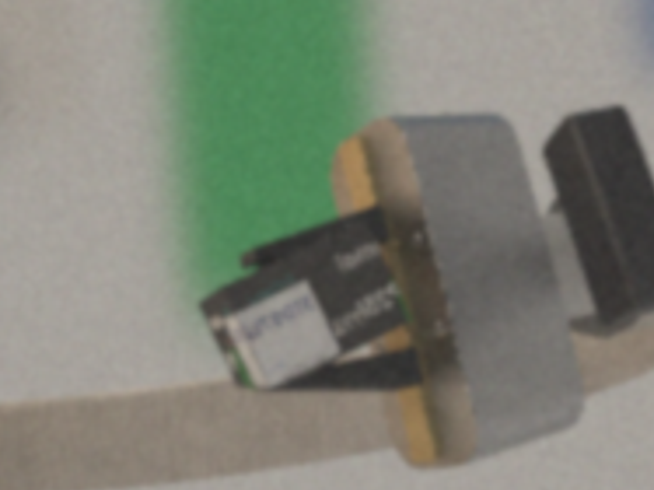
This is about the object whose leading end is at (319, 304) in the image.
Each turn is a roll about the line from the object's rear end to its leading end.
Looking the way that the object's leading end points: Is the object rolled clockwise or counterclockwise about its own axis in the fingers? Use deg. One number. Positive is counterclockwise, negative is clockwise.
-14
